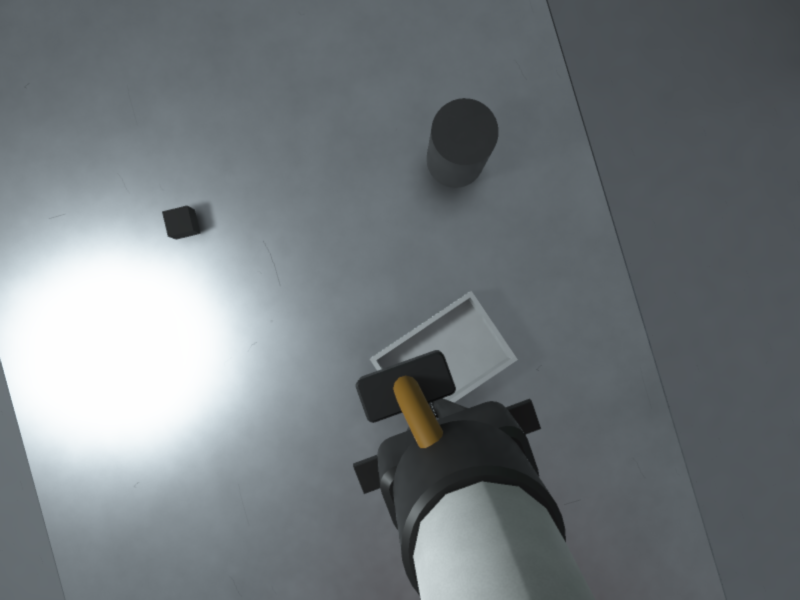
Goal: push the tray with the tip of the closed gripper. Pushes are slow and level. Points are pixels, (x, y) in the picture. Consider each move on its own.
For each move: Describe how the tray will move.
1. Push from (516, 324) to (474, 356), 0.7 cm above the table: It slides, and turns clockwise by about 15° (seen from above).
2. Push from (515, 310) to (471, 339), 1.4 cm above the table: It slides along with almost no turn.
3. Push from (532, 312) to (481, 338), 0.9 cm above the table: It slides along with almost no turn.
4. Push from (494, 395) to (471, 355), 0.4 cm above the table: It slides, and turns counterclockwise by about 15° (seen from above).
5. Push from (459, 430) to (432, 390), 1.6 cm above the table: It slides, and turns clockwise by about 15° (seen from above).
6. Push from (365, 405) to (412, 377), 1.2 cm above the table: It slides along with almost no turn.
